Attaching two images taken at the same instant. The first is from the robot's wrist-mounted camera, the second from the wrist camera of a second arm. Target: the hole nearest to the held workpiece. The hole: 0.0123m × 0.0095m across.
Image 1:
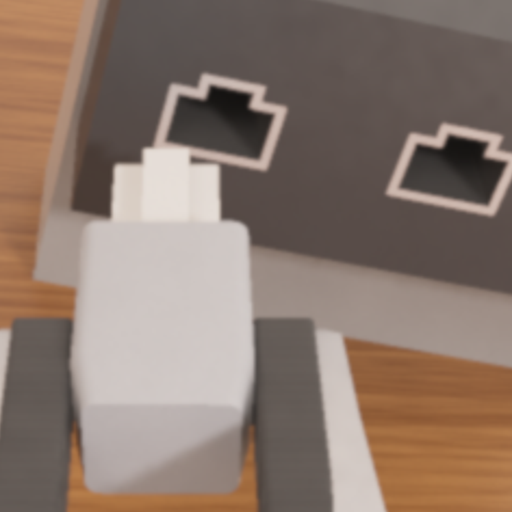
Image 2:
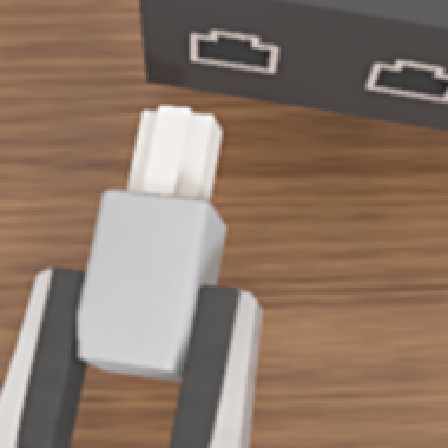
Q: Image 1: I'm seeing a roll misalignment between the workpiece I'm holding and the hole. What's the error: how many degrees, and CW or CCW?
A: 13.5° CCW
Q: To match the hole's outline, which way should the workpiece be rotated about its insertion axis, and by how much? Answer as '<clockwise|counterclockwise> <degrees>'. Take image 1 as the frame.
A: clockwise 13.5
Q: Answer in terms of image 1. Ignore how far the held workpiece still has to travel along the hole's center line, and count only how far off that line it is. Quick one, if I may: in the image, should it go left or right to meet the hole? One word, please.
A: right
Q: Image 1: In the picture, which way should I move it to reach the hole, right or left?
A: right
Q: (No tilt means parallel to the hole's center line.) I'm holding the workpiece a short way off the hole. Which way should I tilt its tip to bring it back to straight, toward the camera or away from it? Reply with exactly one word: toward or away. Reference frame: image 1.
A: away
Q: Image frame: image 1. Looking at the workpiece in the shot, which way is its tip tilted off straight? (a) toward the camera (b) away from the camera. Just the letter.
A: a
